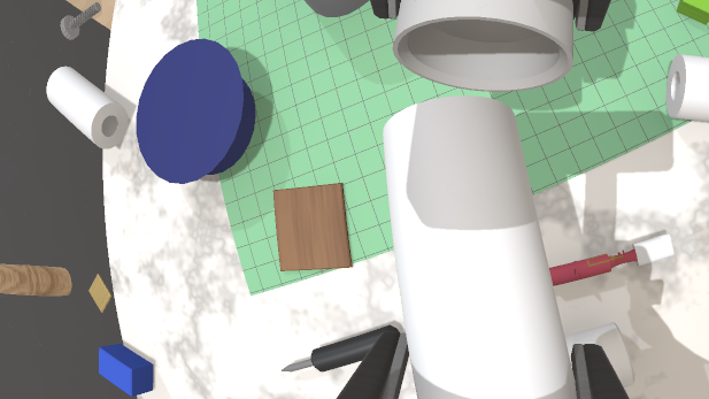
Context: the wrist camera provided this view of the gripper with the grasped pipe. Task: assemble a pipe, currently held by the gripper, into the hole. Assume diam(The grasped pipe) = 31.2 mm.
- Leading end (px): [449, 129]
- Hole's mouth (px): [482, 60]
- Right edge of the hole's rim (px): [557, 68]
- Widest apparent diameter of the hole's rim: 154 px
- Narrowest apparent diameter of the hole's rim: 62 px
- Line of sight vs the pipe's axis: 65°
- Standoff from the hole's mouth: 16.1 mm
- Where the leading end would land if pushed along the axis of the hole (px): [456, 65]
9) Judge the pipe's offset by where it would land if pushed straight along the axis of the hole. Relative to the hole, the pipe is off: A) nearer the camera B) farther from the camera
B
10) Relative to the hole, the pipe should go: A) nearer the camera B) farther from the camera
A
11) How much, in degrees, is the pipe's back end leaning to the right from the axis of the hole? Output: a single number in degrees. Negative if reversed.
13
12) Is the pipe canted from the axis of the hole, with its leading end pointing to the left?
Yes
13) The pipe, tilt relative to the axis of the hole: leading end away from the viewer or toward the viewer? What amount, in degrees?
11° away
